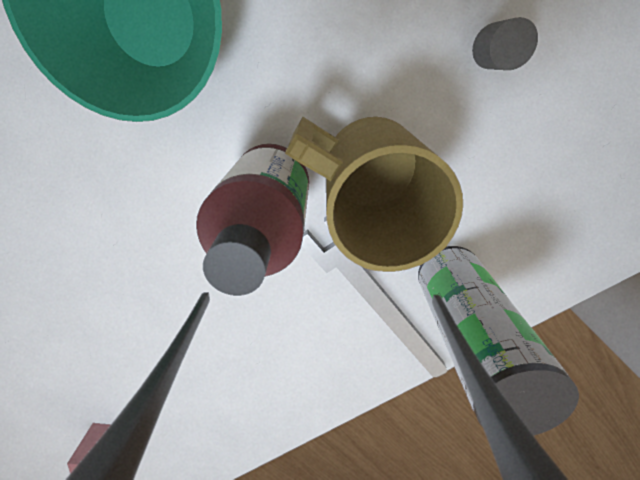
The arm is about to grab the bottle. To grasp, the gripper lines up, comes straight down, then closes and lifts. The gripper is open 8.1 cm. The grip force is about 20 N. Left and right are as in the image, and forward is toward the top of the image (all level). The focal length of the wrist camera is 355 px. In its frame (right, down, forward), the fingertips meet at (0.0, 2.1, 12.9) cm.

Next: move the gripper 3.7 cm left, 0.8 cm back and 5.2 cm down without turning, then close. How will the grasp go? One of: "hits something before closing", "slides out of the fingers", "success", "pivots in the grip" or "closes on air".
success

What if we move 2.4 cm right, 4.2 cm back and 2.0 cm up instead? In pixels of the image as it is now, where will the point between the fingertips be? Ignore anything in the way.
(387, 425)

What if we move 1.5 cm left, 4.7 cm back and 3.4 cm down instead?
(291, 332)
